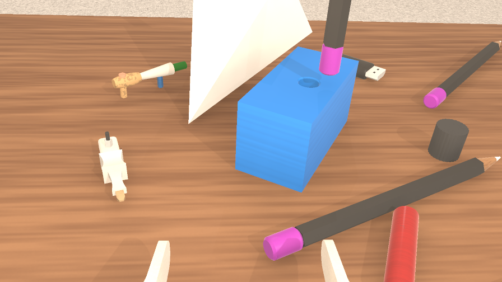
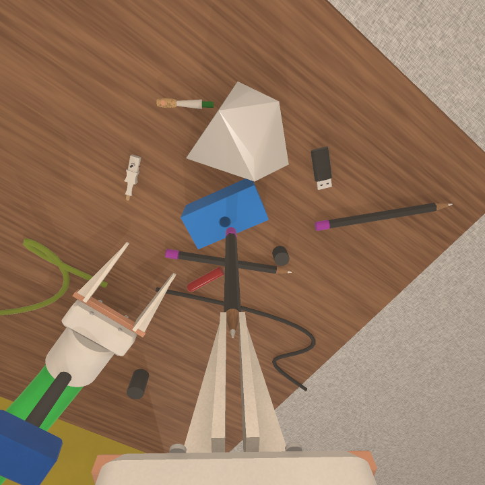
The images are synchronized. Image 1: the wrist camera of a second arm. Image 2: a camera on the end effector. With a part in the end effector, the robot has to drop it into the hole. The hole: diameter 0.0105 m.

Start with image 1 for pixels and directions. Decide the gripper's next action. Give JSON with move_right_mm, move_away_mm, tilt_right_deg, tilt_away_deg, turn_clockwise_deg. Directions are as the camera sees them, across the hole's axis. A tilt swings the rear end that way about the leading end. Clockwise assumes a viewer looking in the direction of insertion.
{"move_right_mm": -8.8, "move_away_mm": 0.1, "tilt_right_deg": 0, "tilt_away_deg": 0, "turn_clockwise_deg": 0}
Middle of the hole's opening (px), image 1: x=308, y=82
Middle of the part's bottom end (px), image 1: x=328, y=71
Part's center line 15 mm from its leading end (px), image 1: x=333, y=43
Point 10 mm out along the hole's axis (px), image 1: x=311, y=63
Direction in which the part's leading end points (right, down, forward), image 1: [-0.05, 0.82, 0.57]
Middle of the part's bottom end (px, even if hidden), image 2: x=231, y=231
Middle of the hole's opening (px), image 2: x=224, y=222
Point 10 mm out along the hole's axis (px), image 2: x=224, y=226
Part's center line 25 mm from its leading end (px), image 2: x=231, y=242
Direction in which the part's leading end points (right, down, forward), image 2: [-0.02, -0.42, 0.91]
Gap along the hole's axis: 7 mm
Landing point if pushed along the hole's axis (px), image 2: x=231, y=228
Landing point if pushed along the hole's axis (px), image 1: x=326, y=84
